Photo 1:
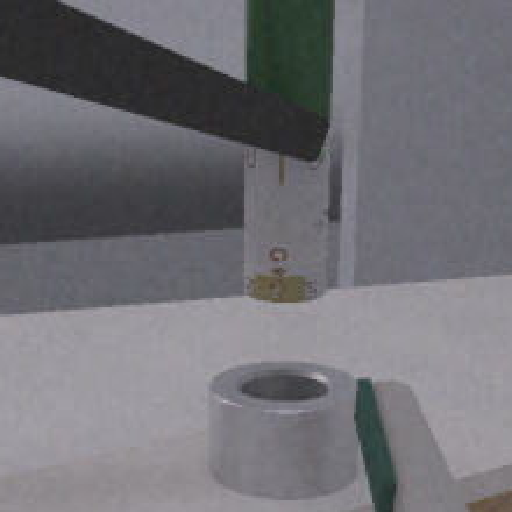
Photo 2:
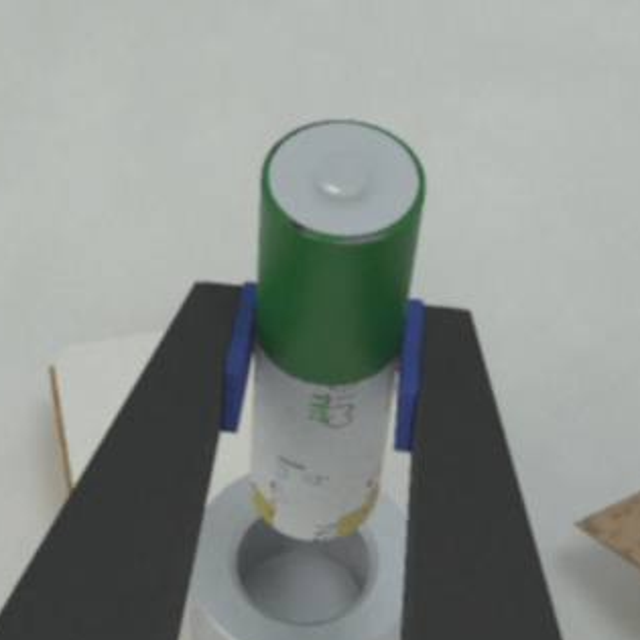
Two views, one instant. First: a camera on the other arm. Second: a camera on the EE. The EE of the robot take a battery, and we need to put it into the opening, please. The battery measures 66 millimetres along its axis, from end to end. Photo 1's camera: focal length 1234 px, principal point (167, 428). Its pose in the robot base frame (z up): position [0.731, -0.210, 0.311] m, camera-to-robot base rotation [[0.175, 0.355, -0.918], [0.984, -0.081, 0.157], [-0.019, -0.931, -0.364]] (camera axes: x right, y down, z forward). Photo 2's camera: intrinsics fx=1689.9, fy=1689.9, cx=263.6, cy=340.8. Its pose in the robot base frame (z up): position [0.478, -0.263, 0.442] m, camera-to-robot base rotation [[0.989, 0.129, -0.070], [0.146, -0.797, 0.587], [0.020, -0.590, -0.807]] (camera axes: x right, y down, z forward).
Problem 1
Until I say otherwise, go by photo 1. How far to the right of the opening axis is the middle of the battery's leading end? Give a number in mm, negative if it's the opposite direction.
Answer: -0.3
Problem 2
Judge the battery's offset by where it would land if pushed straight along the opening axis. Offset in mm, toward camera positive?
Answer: 0.8 mm
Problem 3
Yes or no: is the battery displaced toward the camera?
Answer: Yes
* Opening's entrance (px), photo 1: (284, 384)
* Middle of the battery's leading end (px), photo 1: (284, 292)
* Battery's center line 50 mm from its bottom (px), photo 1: (289, 60)
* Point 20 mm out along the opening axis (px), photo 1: (286, 300)
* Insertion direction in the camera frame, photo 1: [0.02, 0.93, 0.36]
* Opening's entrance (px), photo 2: (303, 558)
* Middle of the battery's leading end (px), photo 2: (314, 485)
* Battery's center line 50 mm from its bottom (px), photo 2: (335, 263)
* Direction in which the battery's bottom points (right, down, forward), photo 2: [-0.03, 0.59, 0.81]
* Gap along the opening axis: 22.1 mm
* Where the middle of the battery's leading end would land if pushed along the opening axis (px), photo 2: (307, 561)
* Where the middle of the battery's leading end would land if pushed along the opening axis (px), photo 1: (283, 385)
